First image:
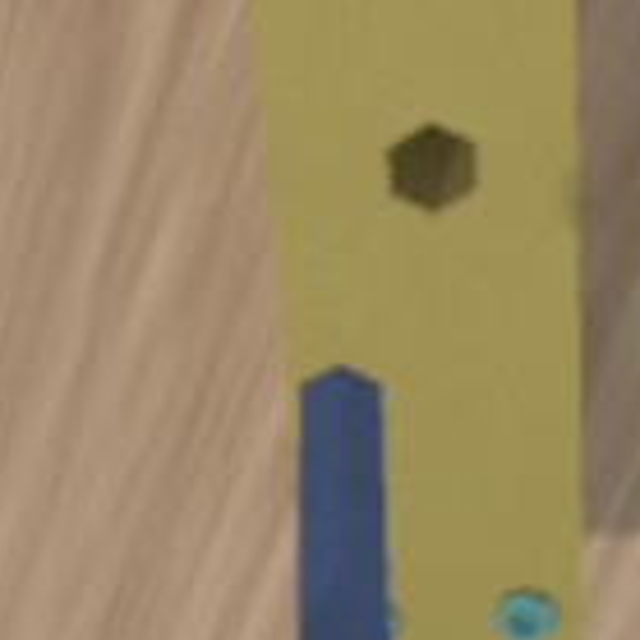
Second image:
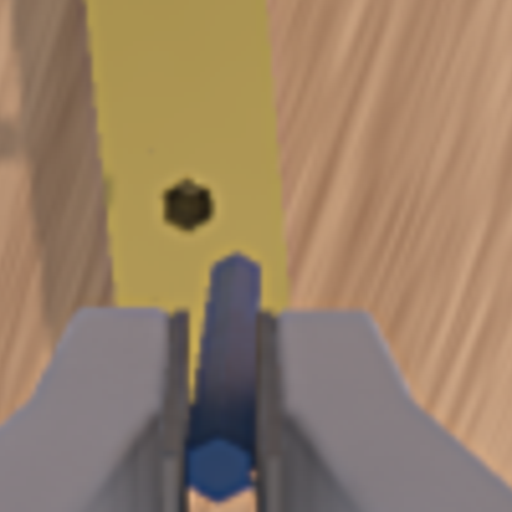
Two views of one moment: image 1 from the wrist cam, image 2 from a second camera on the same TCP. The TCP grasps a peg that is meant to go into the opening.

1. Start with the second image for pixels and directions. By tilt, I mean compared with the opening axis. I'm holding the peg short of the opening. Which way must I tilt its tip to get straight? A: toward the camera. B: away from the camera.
A
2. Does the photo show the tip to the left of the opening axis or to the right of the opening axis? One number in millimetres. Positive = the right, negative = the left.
7.0
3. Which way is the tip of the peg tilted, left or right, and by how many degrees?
Right, 2 degrees
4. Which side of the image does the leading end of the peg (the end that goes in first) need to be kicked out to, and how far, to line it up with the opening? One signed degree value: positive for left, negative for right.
2°
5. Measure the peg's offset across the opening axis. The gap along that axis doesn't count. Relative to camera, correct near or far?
Far
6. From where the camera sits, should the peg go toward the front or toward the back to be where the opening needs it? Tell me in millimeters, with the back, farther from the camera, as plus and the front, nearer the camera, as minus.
+0.7 mm
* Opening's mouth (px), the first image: [433, 171]
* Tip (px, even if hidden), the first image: [340, 399]
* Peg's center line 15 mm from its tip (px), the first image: [341, 524]
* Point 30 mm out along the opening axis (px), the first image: [435, 358]
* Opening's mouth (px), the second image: [187, 206]
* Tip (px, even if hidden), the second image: [236, 277]
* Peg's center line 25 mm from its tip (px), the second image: [231, 333]
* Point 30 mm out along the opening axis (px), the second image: [181, 268]
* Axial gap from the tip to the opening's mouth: 35.1 mm
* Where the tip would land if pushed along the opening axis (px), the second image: [235, 203]
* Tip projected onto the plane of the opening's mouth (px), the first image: [348, 175]
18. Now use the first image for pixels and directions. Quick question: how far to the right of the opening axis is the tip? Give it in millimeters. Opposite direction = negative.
-7.1
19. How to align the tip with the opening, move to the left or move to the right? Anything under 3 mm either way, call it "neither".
Right
